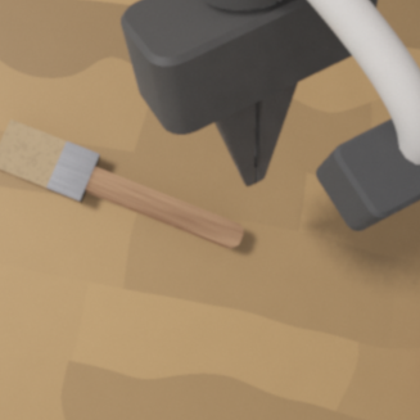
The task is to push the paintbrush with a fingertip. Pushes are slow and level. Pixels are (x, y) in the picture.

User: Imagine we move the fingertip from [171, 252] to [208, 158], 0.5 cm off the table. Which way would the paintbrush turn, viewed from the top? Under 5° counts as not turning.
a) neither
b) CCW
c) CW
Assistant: b
